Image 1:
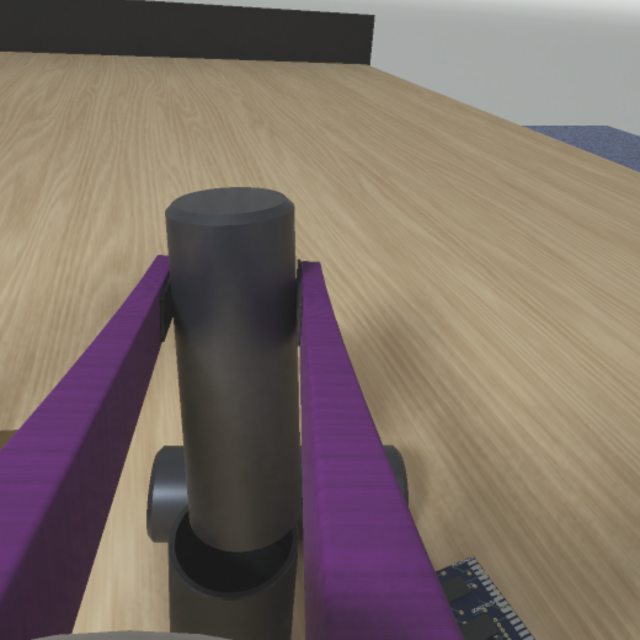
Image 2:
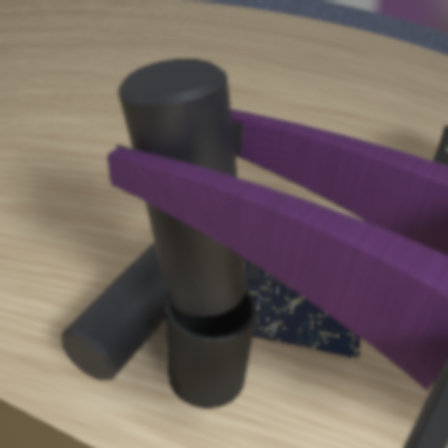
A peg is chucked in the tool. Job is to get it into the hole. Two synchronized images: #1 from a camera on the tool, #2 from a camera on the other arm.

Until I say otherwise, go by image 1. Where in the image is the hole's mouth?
(234, 535)
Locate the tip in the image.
(246, 511)
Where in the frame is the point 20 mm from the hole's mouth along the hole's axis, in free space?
(236, 479)
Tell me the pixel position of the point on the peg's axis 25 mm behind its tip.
(242, 434)
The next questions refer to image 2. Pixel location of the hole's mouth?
(211, 305)
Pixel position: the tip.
(206, 289)
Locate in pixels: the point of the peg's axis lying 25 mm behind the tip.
(199, 242)
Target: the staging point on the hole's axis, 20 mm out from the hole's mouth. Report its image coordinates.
(214, 268)
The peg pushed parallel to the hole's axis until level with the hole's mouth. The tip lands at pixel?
(206, 296)
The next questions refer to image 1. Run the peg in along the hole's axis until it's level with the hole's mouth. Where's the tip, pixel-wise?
(245, 521)
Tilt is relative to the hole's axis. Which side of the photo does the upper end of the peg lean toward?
The left.
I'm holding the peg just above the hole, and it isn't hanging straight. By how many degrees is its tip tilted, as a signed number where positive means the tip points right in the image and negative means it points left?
4°
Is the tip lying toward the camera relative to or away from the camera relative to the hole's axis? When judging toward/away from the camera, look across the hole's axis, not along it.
Away
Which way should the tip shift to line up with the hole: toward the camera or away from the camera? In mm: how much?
Toward, 4.2 mm
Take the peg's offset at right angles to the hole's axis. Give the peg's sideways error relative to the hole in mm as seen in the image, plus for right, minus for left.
+3.0 mm
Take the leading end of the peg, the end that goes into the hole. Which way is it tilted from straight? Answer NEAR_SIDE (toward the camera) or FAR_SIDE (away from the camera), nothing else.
NEAR_SIDE
